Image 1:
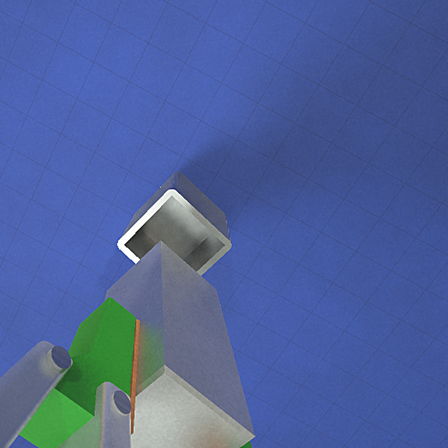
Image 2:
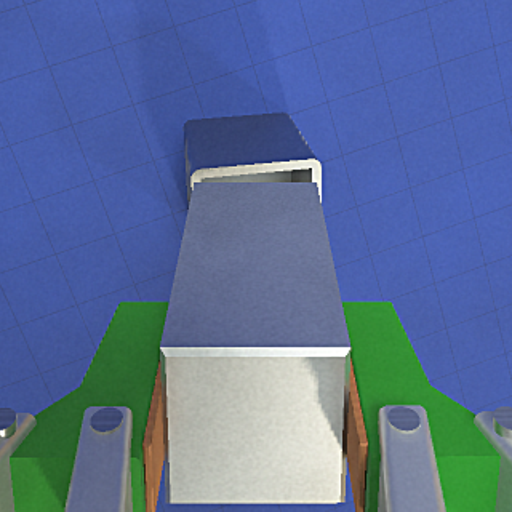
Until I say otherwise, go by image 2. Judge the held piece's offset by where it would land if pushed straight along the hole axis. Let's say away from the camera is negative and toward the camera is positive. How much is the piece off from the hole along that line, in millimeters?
+9.5 mm

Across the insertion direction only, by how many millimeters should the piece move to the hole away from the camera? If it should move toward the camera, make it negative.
+9.5 mm

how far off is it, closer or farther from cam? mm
closer, 9.5 mm

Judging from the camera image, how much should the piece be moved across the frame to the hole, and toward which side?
1.7 mm toward the right

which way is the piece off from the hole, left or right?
left

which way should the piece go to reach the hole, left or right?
right

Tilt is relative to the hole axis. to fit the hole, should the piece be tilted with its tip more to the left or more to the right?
left

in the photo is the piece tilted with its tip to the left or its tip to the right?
right

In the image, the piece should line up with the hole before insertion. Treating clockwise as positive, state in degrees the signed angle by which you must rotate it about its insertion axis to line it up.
-2°

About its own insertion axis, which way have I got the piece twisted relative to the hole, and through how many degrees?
Clockwise, through 2 degrees.

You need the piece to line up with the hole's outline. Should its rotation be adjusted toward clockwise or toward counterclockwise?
It should be adjusted toward counterclockwise.
